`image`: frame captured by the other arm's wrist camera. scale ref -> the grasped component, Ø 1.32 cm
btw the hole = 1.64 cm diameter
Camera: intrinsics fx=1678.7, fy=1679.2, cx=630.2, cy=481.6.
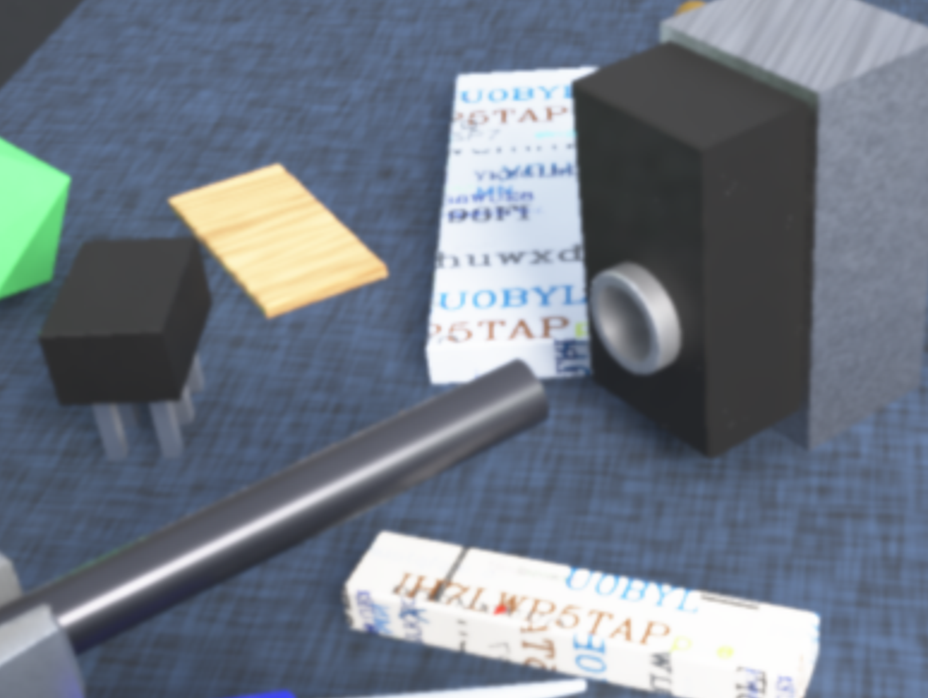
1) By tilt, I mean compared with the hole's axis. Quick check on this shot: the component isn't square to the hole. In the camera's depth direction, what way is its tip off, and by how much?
Toward the camera, 8°
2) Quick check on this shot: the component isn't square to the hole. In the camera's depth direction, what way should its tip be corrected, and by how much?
Away from the camera, 8°
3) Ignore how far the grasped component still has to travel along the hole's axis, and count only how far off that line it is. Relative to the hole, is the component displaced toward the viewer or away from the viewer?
Toward the viewer
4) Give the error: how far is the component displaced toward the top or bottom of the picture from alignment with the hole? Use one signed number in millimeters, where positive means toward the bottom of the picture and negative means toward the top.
+3.0 mm
